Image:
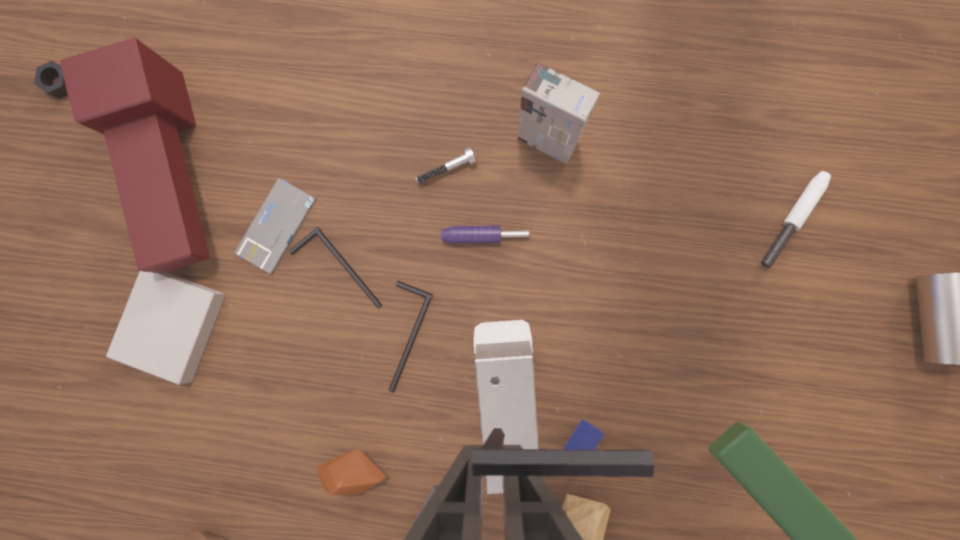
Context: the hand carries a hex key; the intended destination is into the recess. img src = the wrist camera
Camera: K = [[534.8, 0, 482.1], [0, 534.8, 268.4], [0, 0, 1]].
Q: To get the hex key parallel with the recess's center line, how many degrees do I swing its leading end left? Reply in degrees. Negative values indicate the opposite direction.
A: 1

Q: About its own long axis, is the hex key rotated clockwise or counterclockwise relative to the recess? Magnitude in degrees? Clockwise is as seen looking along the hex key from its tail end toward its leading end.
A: 4° clockwise

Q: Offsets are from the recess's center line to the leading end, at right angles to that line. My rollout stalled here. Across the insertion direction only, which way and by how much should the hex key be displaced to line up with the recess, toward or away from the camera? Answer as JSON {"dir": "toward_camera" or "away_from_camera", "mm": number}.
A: {"dir": "away_from_camera", "mm": 23.4}

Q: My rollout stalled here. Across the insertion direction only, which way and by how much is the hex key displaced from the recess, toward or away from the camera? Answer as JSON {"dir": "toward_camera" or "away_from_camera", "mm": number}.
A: {"dir": "toward_camera", "mm": 23.4}

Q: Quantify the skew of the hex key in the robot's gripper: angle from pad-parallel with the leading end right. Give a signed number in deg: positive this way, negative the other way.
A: 2

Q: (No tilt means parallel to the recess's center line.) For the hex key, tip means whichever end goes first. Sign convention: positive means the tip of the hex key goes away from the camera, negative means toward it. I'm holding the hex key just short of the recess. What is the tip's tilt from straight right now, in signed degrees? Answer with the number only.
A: 28

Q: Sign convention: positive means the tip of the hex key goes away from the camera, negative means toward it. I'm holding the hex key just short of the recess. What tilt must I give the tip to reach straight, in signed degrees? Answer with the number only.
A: -28
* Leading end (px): (497, 434)
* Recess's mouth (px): (495, 381)
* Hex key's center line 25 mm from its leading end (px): (494, 441)
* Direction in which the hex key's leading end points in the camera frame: [0.05, 0.24, 0.97]
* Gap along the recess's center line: 80.5 mm
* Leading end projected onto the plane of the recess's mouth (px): (494, 327)
